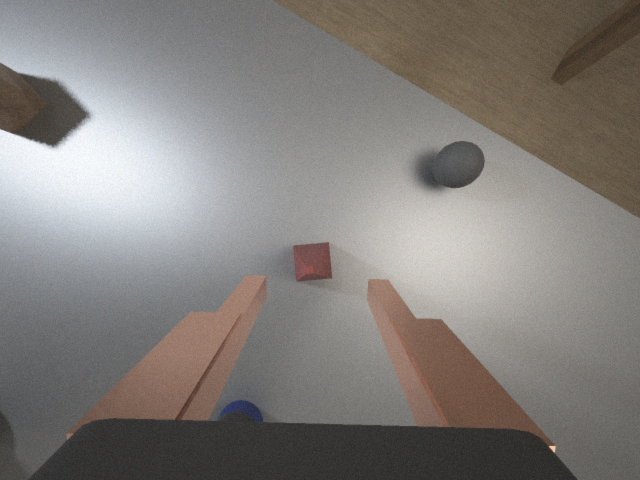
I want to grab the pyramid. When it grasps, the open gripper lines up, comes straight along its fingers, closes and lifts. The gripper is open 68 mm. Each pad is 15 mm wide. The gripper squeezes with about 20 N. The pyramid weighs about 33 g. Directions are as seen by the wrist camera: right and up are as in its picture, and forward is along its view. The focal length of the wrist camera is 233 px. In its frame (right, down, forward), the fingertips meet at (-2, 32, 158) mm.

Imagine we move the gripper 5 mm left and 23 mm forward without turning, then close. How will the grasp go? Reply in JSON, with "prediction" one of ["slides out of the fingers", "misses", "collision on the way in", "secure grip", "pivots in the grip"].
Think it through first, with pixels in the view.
Open fingertips: (267, 279) and (354, 282)
Their height above the table: 43 mm
Way in: clear.
The fingers overlap it by 10 mm from their tips.
Width at the pads: 17 mm
Once gripped, the pads press on it about 15° from head-on.
Weight: about 33 g
Center of mass: (311, 263)
The pads can hold that.
Answer: {"prediction": "secure grip"}
